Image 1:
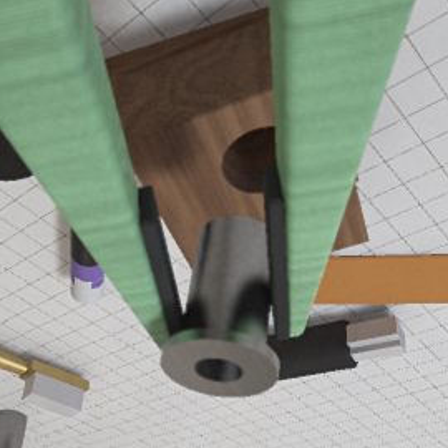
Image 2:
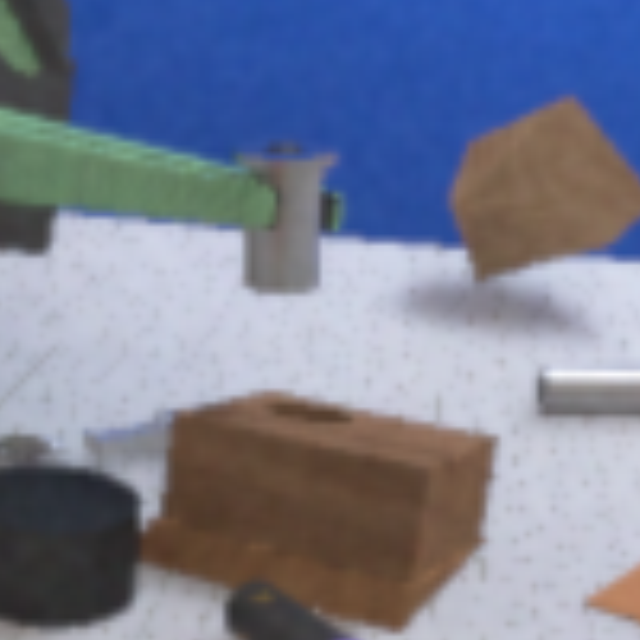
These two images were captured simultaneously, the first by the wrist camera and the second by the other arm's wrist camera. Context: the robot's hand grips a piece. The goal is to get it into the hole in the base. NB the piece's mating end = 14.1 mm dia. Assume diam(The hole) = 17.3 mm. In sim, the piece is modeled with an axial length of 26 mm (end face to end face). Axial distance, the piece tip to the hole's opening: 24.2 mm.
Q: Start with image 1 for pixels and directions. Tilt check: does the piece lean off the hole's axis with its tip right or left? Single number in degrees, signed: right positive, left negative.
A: 13
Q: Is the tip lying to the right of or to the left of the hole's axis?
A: left
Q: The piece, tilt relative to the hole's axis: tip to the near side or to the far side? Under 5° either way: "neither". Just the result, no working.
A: neither
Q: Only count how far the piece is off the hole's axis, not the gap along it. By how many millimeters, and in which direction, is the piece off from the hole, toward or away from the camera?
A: 5.4 mm toward the camera
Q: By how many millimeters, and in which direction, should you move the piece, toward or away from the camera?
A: 5.4 mm away from the camera
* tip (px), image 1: [237, 242]
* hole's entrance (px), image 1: [265, 161]
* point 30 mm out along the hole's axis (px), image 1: [286, 278]
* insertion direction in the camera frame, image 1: [-0.03, -0.84, 0.54]
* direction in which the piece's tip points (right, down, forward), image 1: [0.19, -0.87, 0.46]
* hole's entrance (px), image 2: [308, 412]
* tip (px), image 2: [281, 284]
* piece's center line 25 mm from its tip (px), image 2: [283, 154]
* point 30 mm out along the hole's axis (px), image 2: [330, 258]
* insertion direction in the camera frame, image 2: [-0.13, 0.99, -0.04]
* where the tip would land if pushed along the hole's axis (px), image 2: [263, 410]
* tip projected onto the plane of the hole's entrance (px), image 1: [224, 149]
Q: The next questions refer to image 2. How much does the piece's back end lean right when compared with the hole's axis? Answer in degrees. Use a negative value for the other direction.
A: -6
